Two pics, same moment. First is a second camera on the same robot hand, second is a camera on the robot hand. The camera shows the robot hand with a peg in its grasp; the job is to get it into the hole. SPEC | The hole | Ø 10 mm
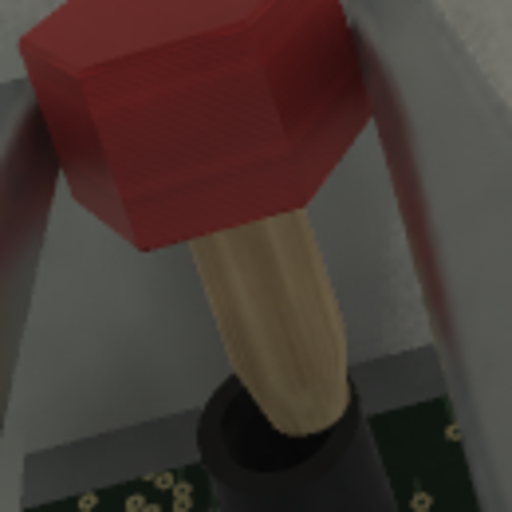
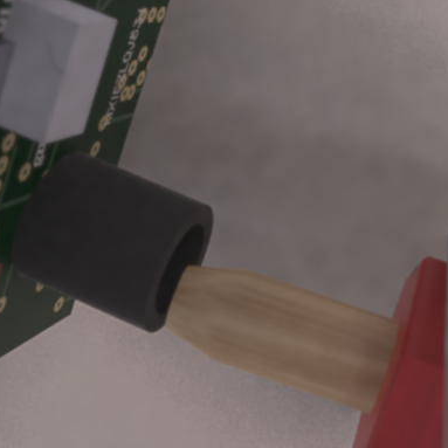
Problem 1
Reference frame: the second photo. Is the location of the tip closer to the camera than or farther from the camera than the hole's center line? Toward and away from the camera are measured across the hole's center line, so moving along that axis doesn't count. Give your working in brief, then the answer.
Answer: The second photo: tip at (177, 296), hole at (180, 268)
The first photo: tip at (309, 406), hole at (277, 419)
Let g be the gap along the axis, d the offset away from the second photo's camera, and s the offset downward in the second photo
s ≈ 2.7 mm
In the second photo it looks 0.9 mm out along the axis: 0.96 g + 0.27 d = 0.9
In the first photo it looks 2.8 mm across the axis (right is positive): 0.56 d + 0.83 s = 2.8
Solving: g = 0.7 mm, d = 1.0 mm
=> farther

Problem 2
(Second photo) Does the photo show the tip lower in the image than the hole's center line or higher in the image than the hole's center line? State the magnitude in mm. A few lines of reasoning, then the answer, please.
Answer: Tip at (177, 296), hole at (180, 268)
Gap along the axis ≈ 0.7 mm
Pushed straight in, it lands at (171, 294)
Its miss has a component of 27.1 px down in the image
Scale that way ≈ 10.07 px/mm
Offset = 27.1 / 10.07 = 2.7 mm
=> lower, 2.7 mm

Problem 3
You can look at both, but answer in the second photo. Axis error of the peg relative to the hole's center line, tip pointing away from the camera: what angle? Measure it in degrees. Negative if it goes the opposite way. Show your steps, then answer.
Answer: If it were straight, the peg would be seen about 75° from end-on
It's seen about 83° from end-on
Its rear end leans 83 - 75 = 8° farther from the camera, so its tip points closer to the camera
=> -8

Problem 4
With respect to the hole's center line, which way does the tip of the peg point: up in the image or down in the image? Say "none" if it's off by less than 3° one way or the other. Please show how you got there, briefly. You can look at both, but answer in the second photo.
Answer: Tip at (177, 296)
20 mm back along its center line: (362, 359)
If it were straight, that would be at (356, 375)
The difference has a component of 16.8 px up in the image
At about 10.21 px/mm, that's 16.8 / 10.21 = 1.6 mm
Its rear end leans asin(1.6 / 20) = 5° that way, so its tip points down in the image
=> down
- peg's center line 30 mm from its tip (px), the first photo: (194, 73)
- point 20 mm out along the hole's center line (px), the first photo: (206, 226)
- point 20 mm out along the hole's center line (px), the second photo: (359, 346)
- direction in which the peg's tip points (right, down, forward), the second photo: [-0.95, -0.33, -0.02]
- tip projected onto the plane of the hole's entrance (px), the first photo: (311, 412)

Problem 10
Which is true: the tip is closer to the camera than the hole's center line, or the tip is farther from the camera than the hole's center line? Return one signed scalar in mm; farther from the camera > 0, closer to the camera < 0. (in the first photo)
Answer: -0.7

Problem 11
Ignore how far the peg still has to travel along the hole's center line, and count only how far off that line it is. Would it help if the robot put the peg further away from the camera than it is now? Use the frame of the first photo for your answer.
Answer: Yes
